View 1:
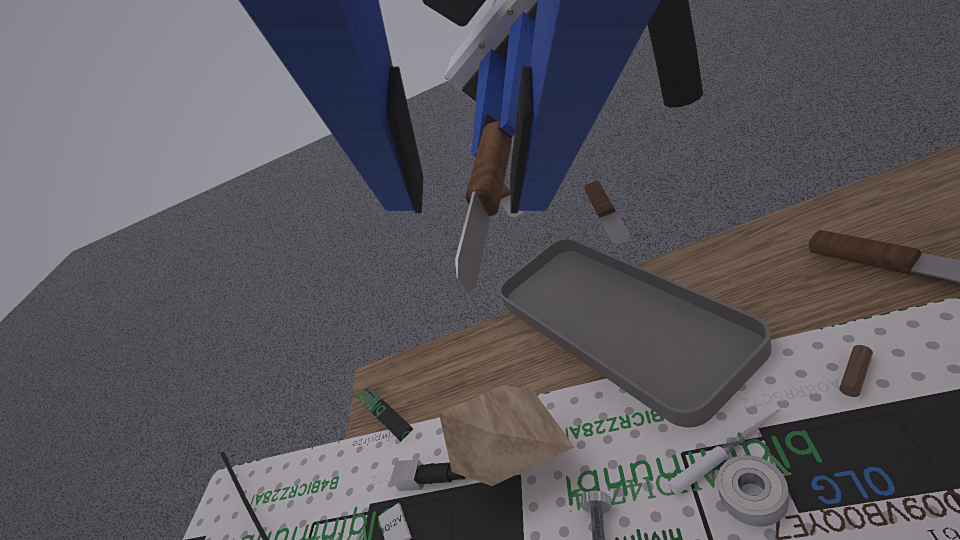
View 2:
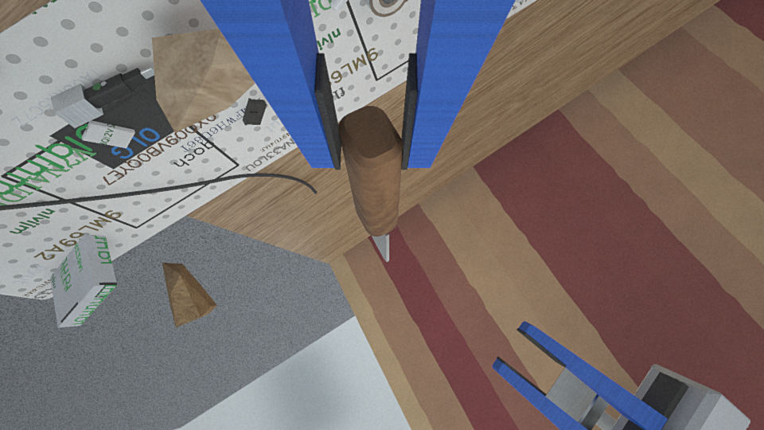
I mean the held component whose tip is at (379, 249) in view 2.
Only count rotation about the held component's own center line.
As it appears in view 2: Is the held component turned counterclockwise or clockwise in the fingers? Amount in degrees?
28 deg counterclockwise
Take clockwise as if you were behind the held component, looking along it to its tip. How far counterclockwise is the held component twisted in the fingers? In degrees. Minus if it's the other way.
28
